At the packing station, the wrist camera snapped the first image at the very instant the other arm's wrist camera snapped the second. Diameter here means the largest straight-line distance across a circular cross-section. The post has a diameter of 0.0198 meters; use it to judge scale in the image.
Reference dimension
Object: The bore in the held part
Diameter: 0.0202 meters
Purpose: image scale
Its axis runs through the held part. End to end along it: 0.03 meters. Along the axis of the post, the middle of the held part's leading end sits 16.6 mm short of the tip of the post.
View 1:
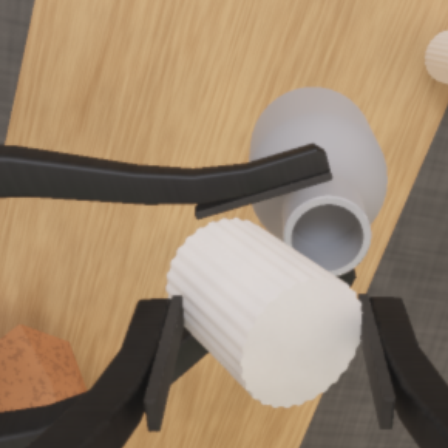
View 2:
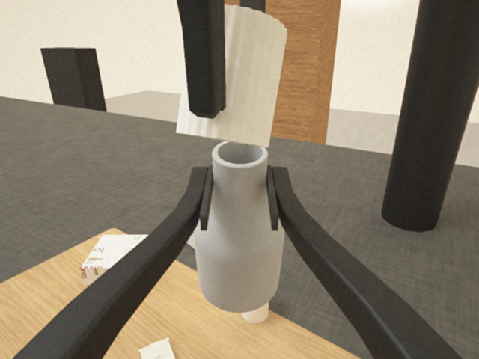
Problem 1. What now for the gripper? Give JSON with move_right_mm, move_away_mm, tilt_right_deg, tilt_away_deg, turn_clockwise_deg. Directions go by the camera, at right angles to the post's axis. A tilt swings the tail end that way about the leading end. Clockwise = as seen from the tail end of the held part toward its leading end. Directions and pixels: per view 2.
{"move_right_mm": 5.3, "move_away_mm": 21.7, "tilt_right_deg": -9, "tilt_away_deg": -30, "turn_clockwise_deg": 0}
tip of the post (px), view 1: (327, 238)
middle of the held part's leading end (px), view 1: (223, 276)
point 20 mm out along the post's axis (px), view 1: (334, 278)
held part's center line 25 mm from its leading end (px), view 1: (289, 332)
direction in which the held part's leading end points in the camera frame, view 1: [-0.53, -0.43, 0.73]
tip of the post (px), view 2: (240, 151)
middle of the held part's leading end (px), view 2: (222, 140)
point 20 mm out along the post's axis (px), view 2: (240, 97)
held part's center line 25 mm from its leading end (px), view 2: (236, 45)
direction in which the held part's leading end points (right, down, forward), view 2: [-0.16, 0.98, 0.10]
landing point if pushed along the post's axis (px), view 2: (223, 188)
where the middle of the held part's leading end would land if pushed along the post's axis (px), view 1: (227, 243)
